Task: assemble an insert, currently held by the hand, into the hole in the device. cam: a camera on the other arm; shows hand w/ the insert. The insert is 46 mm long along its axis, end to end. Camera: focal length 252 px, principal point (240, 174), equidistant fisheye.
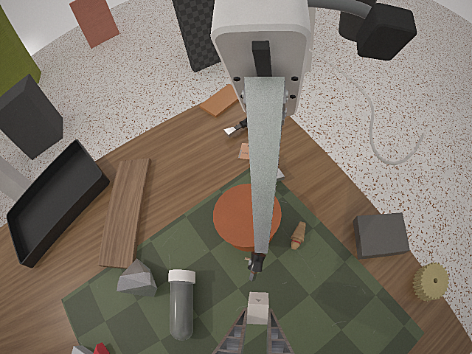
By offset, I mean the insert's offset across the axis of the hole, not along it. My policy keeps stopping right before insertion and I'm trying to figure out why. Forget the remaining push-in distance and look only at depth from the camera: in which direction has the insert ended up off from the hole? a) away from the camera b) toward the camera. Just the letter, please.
a
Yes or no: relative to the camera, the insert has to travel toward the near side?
Yes
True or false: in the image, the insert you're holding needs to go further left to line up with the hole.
False
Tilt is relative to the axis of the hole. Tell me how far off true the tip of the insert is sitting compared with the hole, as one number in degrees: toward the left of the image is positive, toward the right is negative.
10.4°
